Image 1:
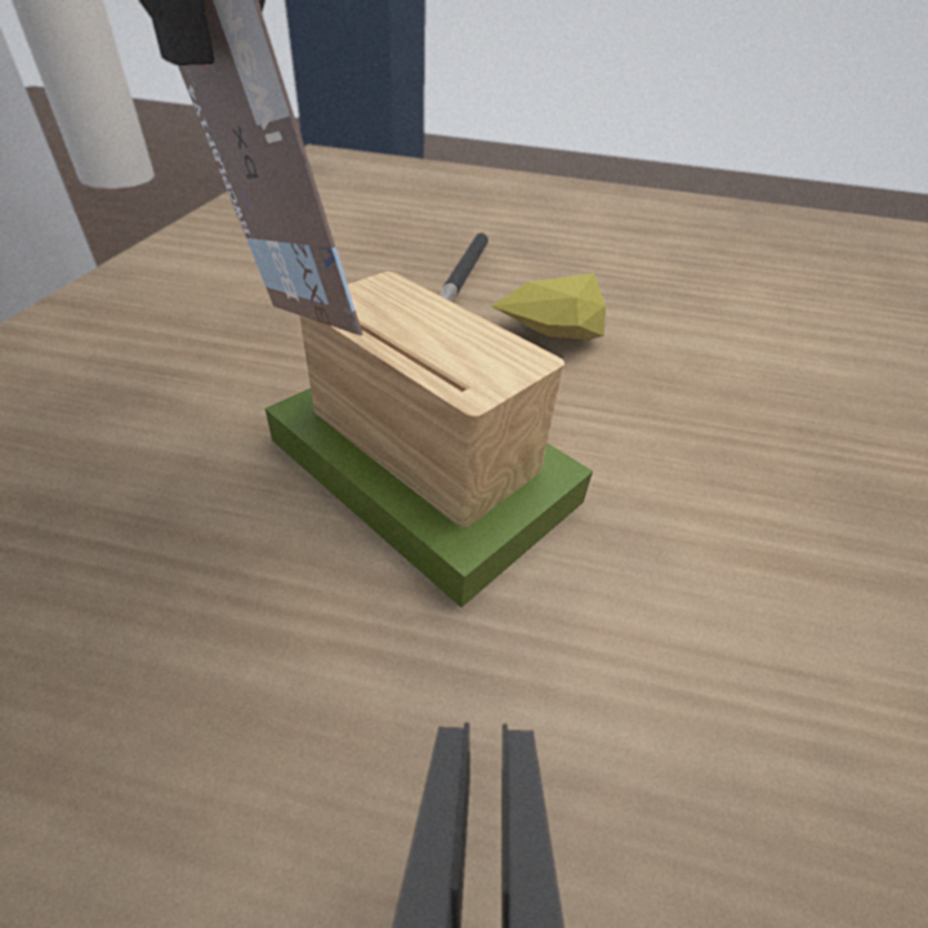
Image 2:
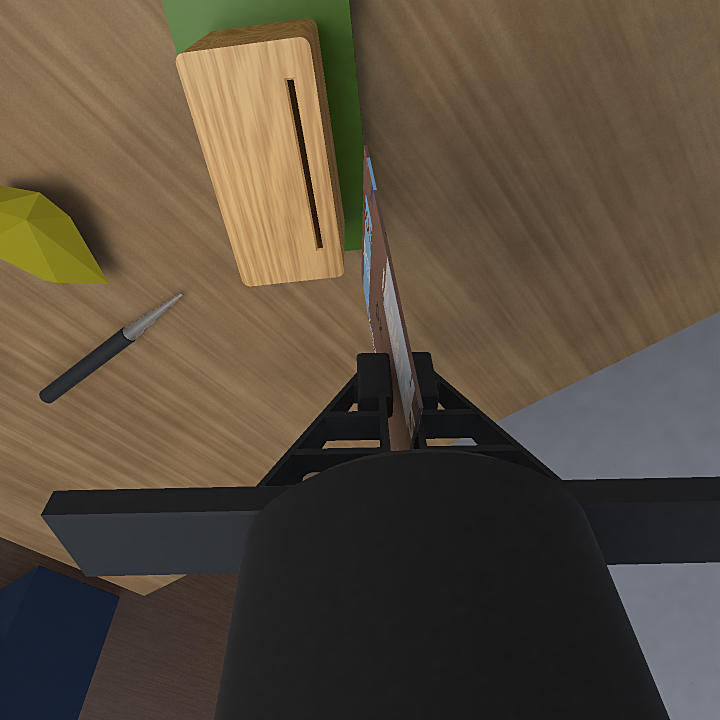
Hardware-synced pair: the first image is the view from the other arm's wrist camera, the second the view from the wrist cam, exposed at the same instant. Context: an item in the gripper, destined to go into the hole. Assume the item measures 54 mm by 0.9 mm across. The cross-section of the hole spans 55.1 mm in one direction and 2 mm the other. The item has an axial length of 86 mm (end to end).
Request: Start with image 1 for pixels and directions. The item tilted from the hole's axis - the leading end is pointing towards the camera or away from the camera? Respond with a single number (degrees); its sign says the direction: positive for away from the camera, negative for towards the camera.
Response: -11
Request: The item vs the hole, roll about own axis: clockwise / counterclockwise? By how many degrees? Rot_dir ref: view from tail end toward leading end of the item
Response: Clockwise, 6 degrees
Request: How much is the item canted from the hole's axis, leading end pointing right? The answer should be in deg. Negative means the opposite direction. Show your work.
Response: Leading end at (312, 319)
50 mm back along its center line: (234, 102)
If it were straight, that would be at (282, 101)
The difference has a component of 54.4 px left
At about 4.88 px/mm, that's 54.4 / 4.88 = 11.1 mm
Its tail end leans asin(11.1 / 50) = 13° that way, so its leading end points right
Answer: 13
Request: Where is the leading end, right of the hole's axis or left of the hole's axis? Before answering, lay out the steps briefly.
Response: Leading end at (312, 319), hole at (395, 346)
Gap along the axis ≈ 8.6 mm
Pushed straight in, it lands at (316, 347)
Its miss has a component of 79.0 px left
Scale that way ≈ 3.59 px/mm
Offset = 79.0 / 3.59 = 22.0 mm
Answer: Left
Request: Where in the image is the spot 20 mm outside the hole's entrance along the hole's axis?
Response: (394, 279)
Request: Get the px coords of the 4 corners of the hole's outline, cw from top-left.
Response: (335, 312), (340, 310), (466, 386), (461, 389)
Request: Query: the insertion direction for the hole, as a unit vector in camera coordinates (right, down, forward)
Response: [-0.06, 0.73, 0.68]
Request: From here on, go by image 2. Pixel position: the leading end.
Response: (363, 218)
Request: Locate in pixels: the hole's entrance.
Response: (306, 173)
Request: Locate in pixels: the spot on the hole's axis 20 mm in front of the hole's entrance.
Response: (302, 198)
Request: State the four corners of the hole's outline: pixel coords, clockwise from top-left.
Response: (287, 82), (293, 81), (322, 247), (317, 248)
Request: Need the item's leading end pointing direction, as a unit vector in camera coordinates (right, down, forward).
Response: [-0.12, -0.83, 0.55]
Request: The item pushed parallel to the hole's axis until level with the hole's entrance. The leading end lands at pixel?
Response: (363, 207)
